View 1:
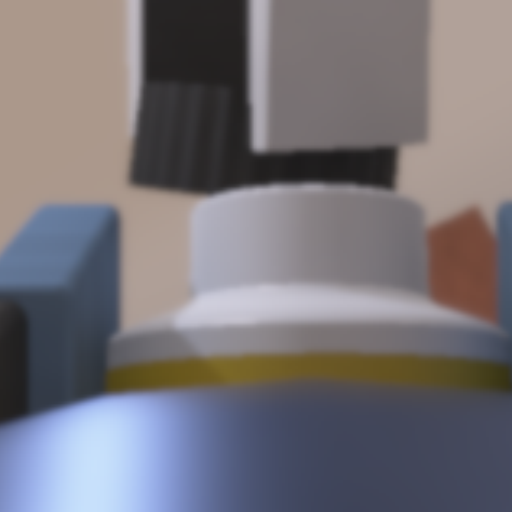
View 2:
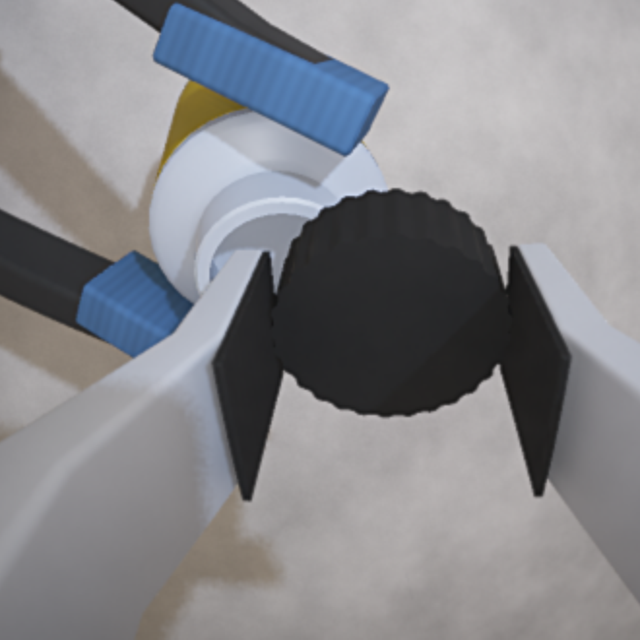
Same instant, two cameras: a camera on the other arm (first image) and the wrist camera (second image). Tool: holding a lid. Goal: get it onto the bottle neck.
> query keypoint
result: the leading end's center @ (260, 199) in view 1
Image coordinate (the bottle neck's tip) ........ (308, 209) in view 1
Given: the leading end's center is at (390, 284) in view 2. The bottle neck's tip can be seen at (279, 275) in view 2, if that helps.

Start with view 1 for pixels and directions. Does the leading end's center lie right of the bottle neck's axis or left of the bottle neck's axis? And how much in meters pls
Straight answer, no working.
Left, 0.0062 m
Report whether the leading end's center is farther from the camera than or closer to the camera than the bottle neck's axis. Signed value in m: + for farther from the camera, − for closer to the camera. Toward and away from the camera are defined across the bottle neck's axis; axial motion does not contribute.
+0.0170
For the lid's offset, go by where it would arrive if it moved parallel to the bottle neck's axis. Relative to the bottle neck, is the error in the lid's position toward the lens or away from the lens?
Away from the lens
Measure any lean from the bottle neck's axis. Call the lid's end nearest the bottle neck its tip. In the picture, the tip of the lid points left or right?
left
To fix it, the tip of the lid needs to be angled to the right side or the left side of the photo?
It needs to be angled to the right side.
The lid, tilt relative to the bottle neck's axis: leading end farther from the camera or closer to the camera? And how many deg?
Farther, 13°
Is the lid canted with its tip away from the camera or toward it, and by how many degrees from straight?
Tip away from the camera, 13°
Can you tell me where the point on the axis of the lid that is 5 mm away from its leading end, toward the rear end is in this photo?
(264, 162)
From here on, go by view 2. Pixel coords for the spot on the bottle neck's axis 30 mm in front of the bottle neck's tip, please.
(303, 404)
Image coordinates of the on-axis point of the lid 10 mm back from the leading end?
(391, 323)
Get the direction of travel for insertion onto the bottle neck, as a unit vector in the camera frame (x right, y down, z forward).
[-0.21, -0.40, 0.89]
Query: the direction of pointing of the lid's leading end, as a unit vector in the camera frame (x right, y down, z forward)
[0.04, -0.43, 0.90]
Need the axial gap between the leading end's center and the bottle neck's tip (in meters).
0.0046 m
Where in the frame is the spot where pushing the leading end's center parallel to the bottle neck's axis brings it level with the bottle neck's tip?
(383, 270)
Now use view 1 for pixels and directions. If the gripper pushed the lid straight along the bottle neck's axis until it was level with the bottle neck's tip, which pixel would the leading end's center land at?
(260, 234)
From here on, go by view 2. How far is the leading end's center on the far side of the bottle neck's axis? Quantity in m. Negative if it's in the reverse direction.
+0.0054
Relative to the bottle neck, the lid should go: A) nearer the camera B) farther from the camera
A
